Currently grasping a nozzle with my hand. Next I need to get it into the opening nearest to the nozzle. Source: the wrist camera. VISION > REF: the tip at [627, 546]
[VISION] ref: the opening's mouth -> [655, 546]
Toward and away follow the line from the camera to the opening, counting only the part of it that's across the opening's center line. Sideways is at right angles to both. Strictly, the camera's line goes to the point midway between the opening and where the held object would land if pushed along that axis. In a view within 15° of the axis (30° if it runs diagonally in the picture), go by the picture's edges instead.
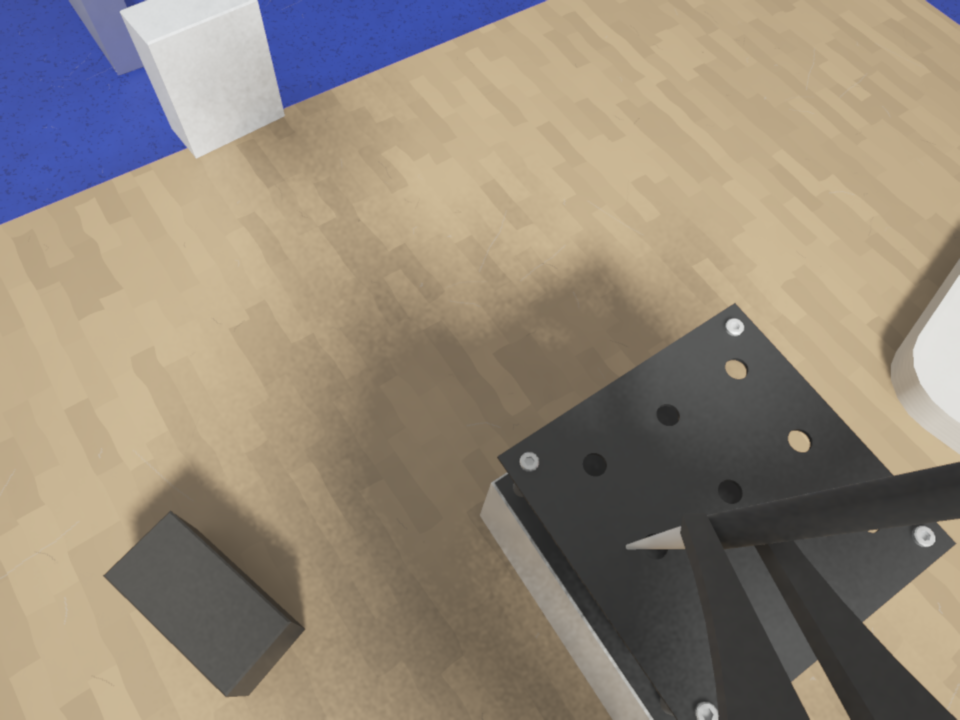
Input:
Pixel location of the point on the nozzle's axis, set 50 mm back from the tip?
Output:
[782, 520]
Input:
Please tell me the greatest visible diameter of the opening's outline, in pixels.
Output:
27 px
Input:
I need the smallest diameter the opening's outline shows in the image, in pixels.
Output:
24 px
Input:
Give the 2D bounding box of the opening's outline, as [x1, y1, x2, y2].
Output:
[642, 533, 668, 559]
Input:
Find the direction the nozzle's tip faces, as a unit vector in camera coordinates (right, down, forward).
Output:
[-0.29, 0.34, 0.89]
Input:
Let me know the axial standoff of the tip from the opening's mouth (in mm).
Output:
0.3 mm
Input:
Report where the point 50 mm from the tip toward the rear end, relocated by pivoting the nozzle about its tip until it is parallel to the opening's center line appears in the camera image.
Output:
[693, 504]
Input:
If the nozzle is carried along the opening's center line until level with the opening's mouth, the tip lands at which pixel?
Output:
[627, 547]
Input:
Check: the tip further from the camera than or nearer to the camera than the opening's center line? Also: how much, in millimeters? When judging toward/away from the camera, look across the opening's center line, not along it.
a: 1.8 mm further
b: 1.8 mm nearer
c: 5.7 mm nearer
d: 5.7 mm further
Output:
c
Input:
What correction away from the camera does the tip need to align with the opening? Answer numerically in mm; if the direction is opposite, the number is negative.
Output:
5.7
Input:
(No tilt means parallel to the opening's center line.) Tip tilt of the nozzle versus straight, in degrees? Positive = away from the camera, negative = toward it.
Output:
-14°
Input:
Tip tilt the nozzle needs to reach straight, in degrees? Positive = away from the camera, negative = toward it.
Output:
+14°
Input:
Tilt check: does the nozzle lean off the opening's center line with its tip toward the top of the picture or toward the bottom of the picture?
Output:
up
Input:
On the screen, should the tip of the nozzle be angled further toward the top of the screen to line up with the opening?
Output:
No
